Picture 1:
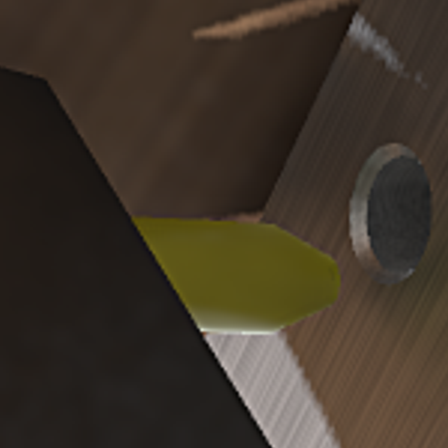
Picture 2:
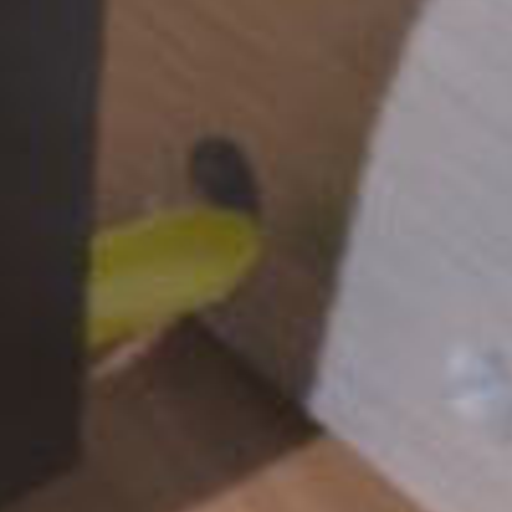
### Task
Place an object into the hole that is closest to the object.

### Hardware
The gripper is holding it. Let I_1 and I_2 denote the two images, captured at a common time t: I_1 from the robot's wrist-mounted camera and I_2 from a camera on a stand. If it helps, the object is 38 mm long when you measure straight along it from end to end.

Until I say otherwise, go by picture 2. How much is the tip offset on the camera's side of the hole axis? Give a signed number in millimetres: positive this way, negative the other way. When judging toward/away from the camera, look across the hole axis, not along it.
4

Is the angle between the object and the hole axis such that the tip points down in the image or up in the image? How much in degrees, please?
Up, 3 deg
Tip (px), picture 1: (326, 281)
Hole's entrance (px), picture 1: (390, 214)
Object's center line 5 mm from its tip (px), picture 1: (249, 278)
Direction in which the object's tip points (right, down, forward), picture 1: [0.96, 0.06, 0.26]
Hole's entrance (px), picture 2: (223, 190)
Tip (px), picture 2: (247, 235)
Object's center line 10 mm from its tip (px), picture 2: (126, 279)
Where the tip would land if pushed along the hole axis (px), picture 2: (270, 228)
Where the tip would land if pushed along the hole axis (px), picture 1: (354, 283)

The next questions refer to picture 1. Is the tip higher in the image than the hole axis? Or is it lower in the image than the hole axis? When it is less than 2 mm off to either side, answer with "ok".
Lower

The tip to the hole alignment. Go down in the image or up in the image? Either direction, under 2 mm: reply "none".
Up
